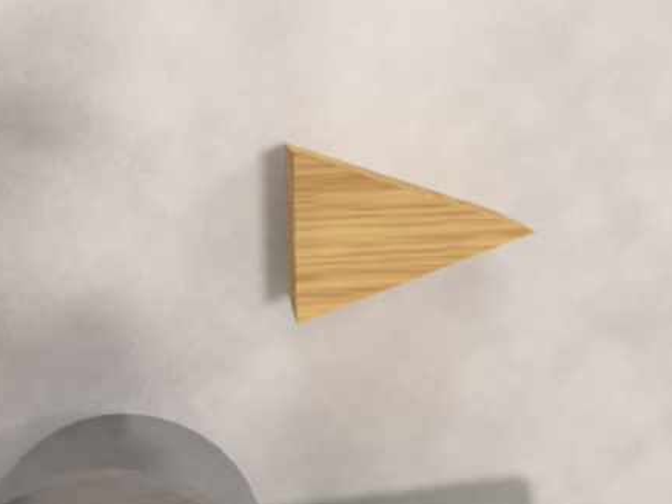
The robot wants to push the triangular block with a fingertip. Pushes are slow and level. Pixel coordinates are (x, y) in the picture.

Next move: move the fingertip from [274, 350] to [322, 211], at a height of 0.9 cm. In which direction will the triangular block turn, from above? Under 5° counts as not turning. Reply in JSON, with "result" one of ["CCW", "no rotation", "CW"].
{"result": "CW"}
